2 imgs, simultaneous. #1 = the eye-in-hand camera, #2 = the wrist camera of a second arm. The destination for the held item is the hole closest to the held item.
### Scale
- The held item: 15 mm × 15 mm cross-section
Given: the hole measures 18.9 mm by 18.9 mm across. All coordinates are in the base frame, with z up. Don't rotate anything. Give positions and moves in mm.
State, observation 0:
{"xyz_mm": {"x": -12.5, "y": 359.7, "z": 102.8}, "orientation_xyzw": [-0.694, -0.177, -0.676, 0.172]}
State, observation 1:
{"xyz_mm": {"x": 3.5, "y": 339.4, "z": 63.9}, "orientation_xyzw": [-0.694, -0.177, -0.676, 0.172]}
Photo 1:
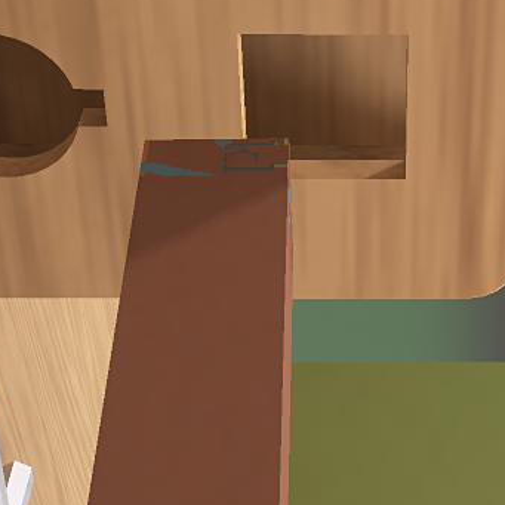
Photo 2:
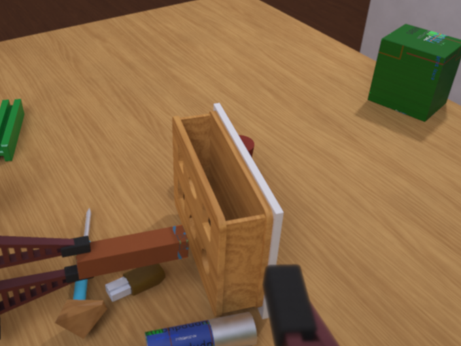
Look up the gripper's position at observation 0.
{"x": -12.5, "y": 359.7, "z": 102.8}
